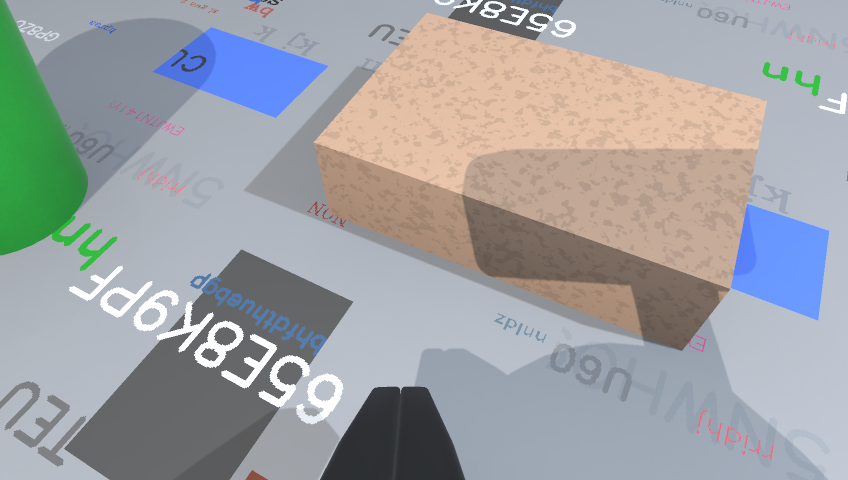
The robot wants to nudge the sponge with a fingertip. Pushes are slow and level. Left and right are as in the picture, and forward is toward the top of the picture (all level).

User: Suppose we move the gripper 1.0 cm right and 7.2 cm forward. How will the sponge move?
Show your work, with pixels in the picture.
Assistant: The push goes from (401, 402) to (443, 145).
In the picture, it goes mostly up.
The center of mass is at (538, 160). Projected to the push's height, it's at (543, 133).
The push's line passes left of the center of mass.
Pushing up, left of the center of mass, turns it clockwise.
Answer: It slides, and turns clockwise by about 15° (seen from above).
